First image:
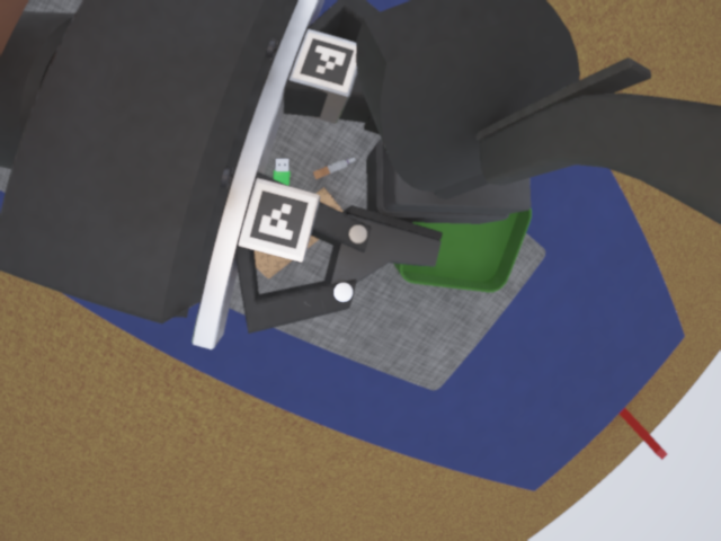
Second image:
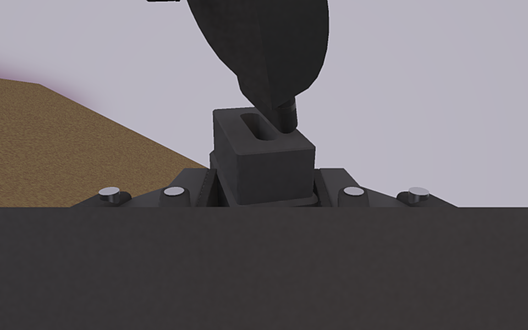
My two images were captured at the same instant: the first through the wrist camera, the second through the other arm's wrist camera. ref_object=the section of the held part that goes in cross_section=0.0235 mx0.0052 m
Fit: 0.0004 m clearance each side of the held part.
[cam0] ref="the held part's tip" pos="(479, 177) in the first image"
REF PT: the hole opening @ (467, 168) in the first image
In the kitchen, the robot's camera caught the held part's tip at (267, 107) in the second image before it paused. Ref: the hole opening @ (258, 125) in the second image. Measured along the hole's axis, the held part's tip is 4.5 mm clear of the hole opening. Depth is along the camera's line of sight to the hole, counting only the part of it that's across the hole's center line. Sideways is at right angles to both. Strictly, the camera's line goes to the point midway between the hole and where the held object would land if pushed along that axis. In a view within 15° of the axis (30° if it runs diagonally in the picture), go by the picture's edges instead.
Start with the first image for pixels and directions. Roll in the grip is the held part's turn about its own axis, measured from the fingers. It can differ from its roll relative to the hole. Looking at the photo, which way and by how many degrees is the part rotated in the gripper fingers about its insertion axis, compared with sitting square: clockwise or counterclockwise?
counterclockwise, 20.3°

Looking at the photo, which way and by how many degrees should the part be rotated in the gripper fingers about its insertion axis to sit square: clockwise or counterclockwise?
clockwise, 20.3°

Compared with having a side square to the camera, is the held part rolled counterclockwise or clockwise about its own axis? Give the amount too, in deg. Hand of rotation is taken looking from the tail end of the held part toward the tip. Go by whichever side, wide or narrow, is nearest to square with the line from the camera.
counterclockwise, 18.3°

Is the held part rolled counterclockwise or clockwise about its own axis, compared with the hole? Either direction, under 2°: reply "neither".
counterclockwise

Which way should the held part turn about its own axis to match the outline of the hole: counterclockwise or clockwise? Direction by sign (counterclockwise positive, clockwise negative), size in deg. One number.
-17.1

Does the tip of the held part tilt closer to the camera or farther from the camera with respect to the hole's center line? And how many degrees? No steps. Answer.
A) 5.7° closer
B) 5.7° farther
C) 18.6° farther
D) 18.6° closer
C

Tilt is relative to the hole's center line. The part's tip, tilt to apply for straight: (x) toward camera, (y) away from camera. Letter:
x

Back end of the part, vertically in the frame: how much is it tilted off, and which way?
25.9°, up

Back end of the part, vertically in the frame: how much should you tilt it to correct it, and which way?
25.9°, down
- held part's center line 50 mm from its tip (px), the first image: (457, 15)
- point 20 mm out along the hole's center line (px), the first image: (507, 149)
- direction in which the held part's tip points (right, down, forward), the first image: [0.31, 0.24, 0.92]
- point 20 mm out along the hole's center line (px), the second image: (258, 49)
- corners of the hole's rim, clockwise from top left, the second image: (238, 113), (257, 112), (281, 139), (258, 141)
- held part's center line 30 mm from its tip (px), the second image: (250, 9)
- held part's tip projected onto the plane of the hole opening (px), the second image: (267, 123)
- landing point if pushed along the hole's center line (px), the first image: (471, 180)

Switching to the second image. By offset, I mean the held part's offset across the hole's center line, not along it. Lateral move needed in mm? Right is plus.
-2.6 mm
